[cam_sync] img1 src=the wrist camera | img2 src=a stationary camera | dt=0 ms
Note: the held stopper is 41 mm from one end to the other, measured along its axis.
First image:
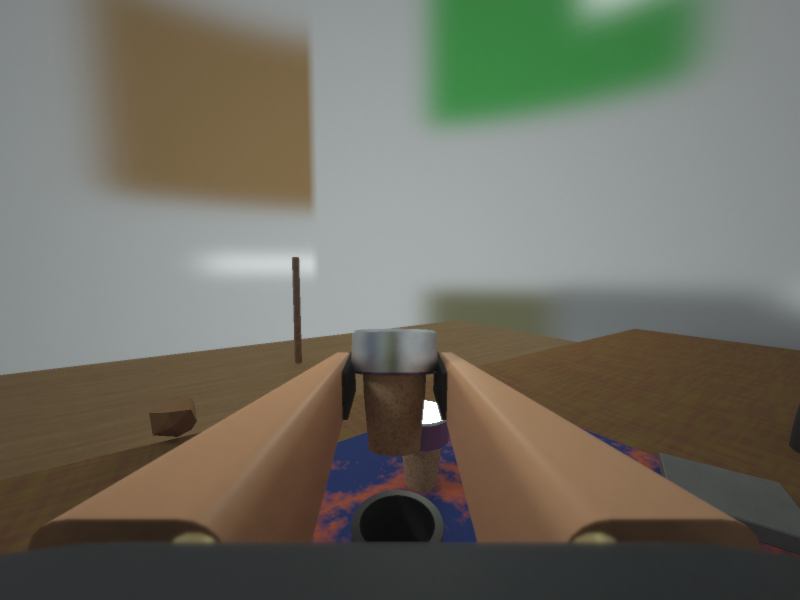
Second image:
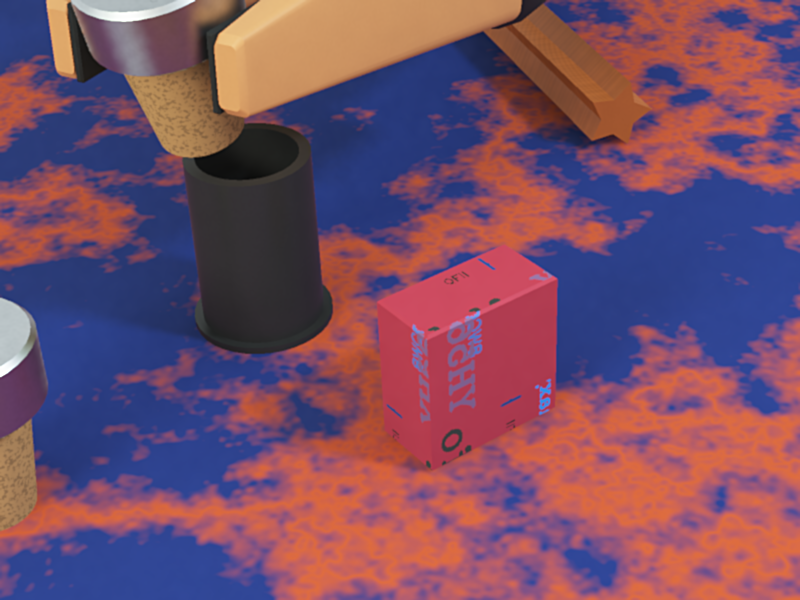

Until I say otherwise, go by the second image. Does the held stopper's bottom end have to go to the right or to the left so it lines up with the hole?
right
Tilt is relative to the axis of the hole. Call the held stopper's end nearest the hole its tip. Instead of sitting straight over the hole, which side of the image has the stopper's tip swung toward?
Right
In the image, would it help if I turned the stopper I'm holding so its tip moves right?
No
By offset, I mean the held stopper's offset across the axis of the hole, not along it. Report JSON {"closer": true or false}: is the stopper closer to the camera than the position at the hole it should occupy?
{"closer": true}
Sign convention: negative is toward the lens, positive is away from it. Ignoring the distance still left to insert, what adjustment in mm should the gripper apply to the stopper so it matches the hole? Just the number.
13.1
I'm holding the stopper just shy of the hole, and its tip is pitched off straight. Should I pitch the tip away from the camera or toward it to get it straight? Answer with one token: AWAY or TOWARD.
TOWARD
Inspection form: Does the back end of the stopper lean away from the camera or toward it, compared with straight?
The back end leans 11.5° toward the camera.
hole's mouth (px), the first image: (397, 521)
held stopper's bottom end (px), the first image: (394, 447)
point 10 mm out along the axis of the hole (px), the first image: (397, 490)
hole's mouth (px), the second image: (246, 153)
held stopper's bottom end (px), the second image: (201, 127)
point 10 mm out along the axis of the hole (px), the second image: (242, 112)
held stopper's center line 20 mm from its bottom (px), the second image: (176, 51)
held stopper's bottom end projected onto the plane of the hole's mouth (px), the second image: (209, 188)
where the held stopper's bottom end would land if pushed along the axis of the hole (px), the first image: (394, 486)
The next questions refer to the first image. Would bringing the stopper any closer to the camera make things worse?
No
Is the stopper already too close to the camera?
No
